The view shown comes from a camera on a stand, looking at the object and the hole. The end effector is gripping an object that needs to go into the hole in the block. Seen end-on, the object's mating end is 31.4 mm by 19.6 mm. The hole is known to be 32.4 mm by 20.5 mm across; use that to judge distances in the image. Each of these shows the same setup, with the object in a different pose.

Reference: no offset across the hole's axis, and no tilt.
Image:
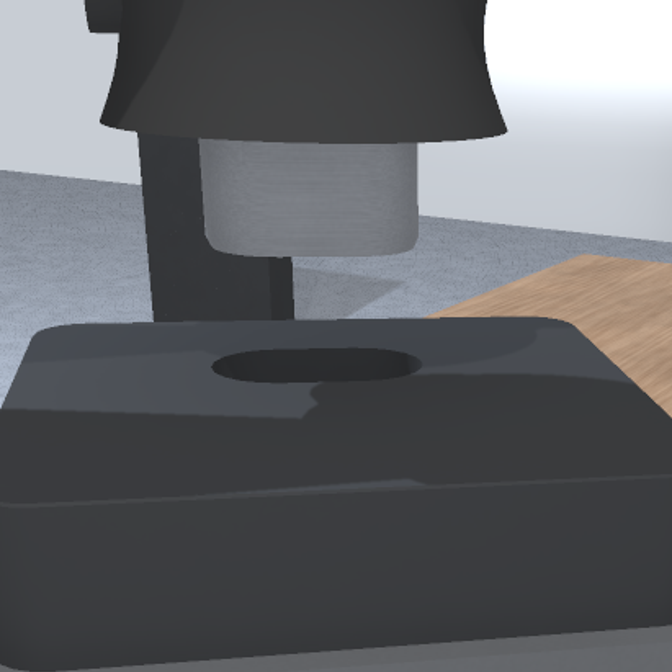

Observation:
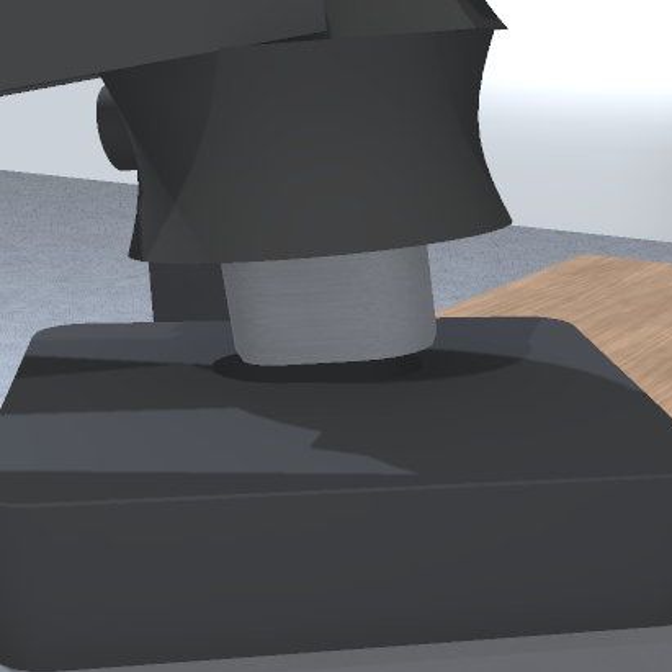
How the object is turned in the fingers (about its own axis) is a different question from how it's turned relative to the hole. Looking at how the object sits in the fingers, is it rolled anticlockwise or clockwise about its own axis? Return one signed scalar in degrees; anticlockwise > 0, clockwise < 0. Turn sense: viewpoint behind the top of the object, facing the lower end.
-20

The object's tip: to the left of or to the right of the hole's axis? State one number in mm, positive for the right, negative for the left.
3

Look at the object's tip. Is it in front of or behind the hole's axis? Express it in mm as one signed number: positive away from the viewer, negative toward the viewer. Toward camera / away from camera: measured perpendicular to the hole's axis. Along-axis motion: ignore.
0

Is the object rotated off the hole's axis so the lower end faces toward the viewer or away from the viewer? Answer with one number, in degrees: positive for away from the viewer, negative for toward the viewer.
-3
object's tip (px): (338, 349)

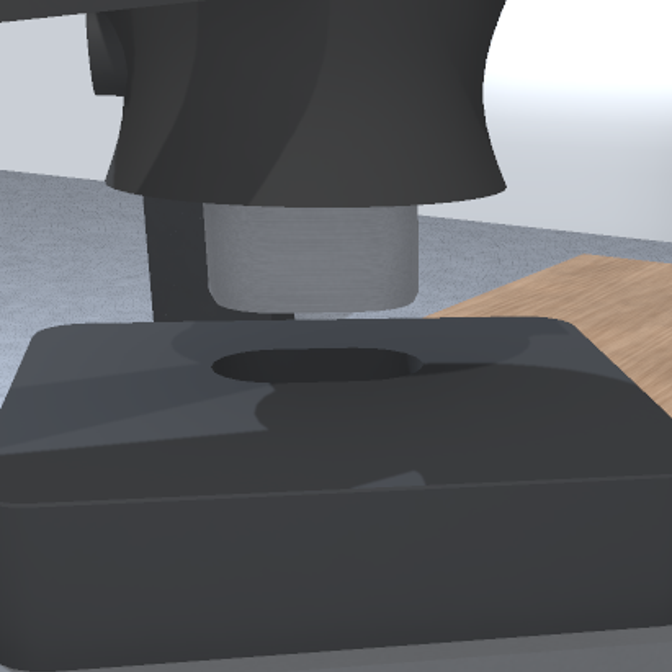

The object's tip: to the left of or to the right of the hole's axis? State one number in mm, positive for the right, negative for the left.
0

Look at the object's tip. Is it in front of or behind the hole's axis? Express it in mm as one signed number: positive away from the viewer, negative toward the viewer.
0

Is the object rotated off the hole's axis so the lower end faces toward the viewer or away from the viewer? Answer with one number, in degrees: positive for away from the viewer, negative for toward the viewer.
0
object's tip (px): (316, 299)

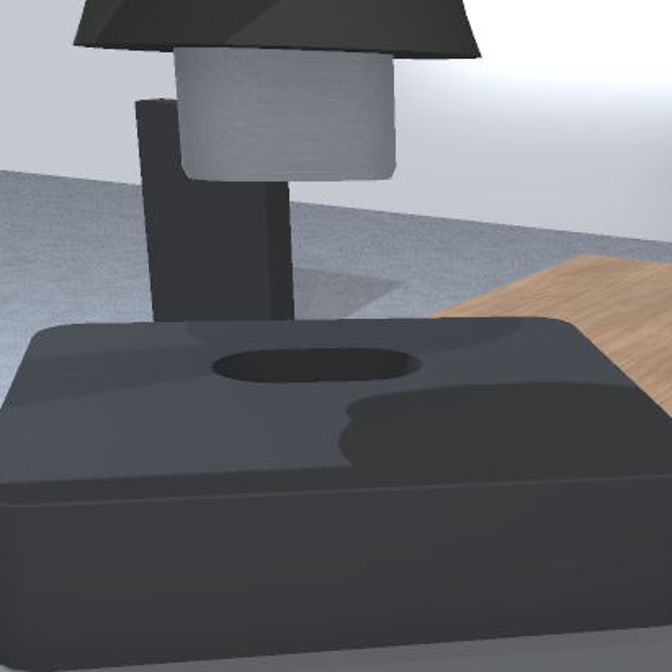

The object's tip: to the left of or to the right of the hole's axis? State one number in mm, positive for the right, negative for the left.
-3

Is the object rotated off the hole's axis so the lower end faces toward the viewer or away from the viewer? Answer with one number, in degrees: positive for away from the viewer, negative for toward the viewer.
-4
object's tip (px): (292, 177)

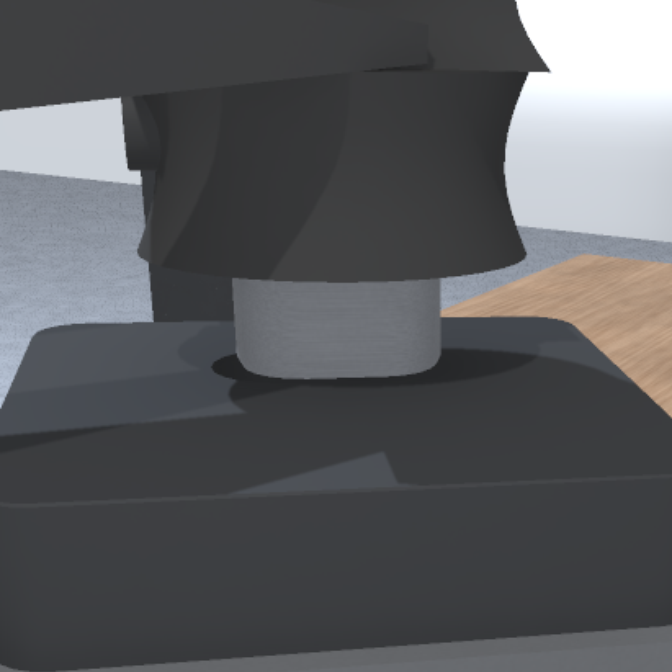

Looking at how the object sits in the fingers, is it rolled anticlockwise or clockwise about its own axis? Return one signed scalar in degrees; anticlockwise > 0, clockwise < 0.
-24

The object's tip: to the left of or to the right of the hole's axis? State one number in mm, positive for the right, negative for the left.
3

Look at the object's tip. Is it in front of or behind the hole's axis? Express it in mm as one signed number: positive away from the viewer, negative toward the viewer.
1

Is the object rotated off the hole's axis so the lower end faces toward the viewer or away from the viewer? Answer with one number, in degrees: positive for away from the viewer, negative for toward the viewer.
0
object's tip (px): (340, 362)

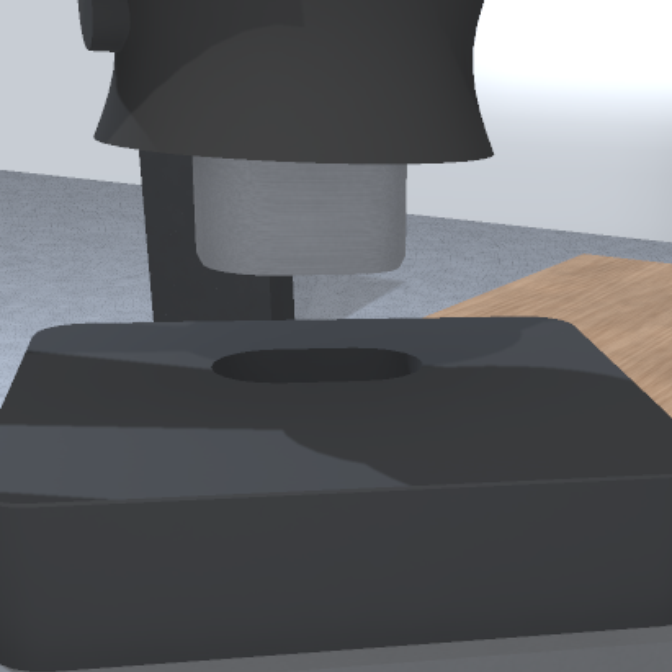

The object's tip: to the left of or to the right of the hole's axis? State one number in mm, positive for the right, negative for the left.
-2

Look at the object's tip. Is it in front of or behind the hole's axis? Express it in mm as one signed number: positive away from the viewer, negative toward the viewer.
1

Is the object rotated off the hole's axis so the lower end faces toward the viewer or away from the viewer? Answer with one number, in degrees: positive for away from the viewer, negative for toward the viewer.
-1
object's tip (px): (303, 263)

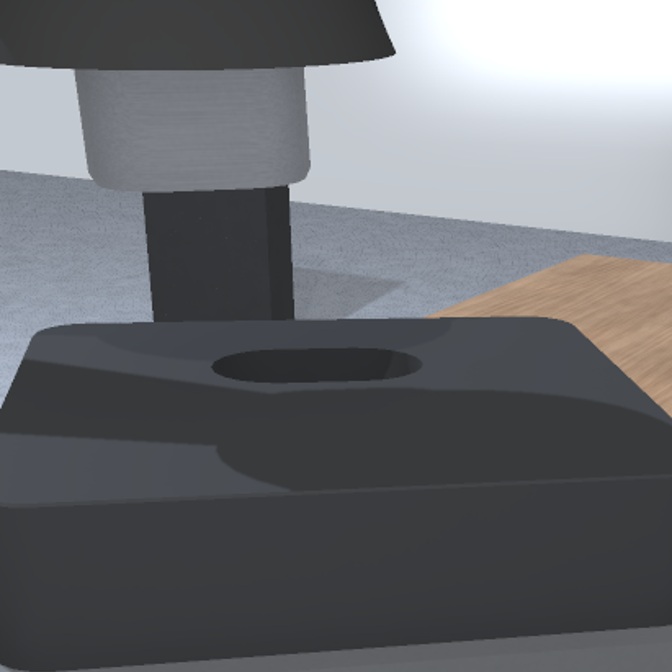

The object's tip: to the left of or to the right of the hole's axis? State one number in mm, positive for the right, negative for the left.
-16

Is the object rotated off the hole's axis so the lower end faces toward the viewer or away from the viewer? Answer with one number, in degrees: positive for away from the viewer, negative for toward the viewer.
2
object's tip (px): (202, 179)

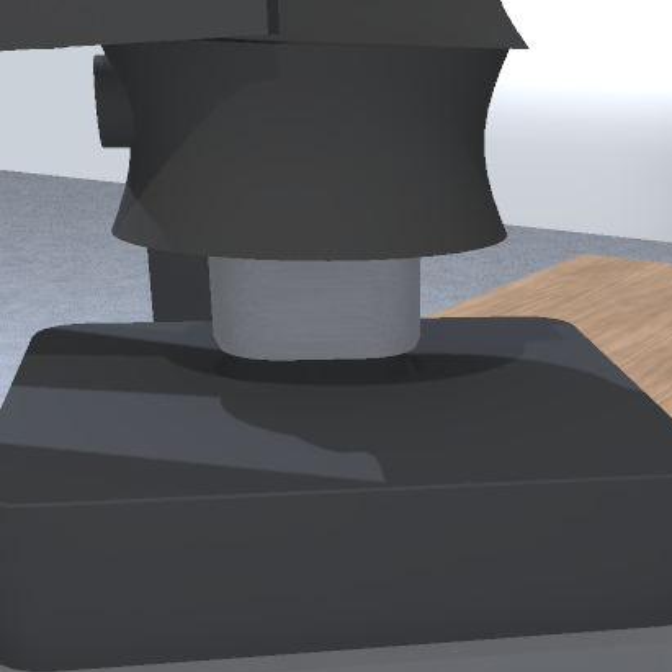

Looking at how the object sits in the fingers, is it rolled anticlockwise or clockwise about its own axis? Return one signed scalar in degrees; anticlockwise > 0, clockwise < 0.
22

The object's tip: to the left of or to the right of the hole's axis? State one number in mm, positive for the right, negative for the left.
0

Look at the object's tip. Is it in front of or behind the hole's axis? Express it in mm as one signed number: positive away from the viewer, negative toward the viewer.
0

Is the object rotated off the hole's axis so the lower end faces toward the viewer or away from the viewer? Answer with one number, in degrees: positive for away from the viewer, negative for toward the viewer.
0
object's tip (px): (319, 344)
